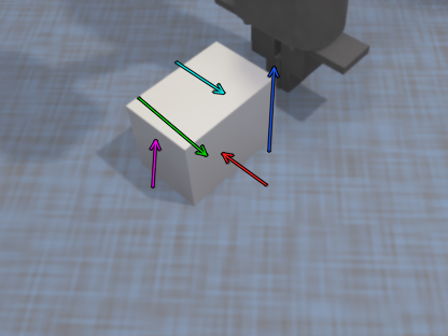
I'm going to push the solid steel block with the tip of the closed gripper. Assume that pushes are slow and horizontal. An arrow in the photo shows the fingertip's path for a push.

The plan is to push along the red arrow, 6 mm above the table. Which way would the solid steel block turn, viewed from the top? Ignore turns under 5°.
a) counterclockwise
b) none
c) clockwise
b

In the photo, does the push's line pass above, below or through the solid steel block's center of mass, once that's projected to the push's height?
Through it

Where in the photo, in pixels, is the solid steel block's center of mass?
[205, 122]

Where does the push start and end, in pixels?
From [266, 184] to [223, 153]
